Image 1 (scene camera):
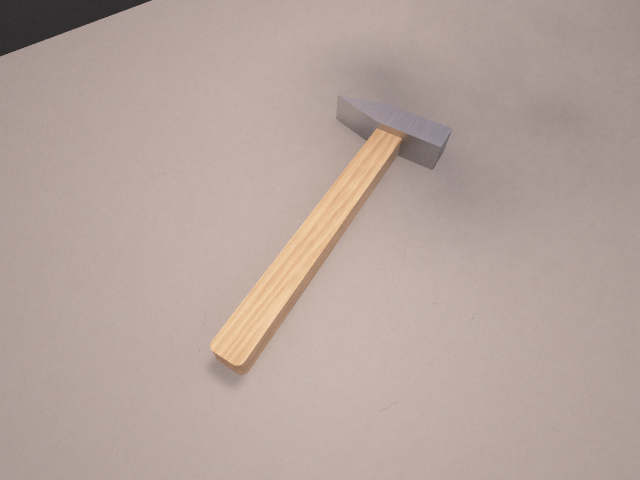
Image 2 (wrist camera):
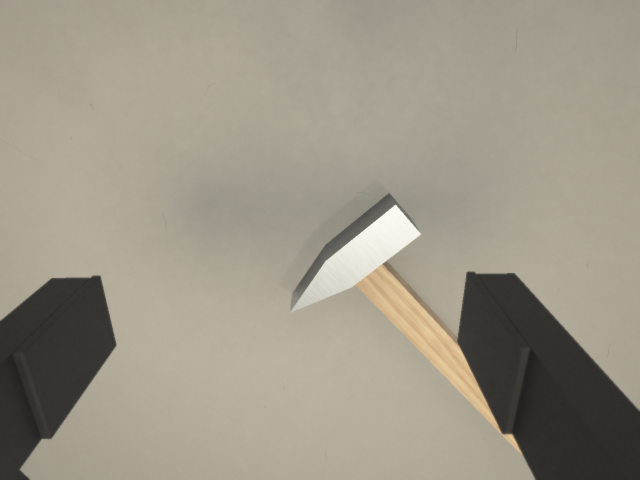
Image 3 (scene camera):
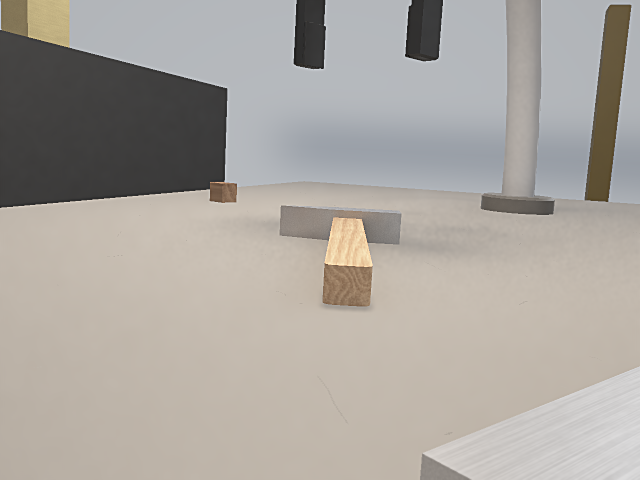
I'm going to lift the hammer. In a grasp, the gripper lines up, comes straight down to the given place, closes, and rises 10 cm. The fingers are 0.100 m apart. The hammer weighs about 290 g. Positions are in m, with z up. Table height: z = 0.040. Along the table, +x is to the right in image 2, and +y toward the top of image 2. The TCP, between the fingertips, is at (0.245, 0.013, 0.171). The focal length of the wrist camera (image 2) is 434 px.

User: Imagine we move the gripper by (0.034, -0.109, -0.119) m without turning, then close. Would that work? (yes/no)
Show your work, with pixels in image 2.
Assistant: Open fingertips: (278, 356) and (435, 354)
Their height above the table: 0.011 m
Way in: a finger hits the hammer at (437, 368).
Answer: no
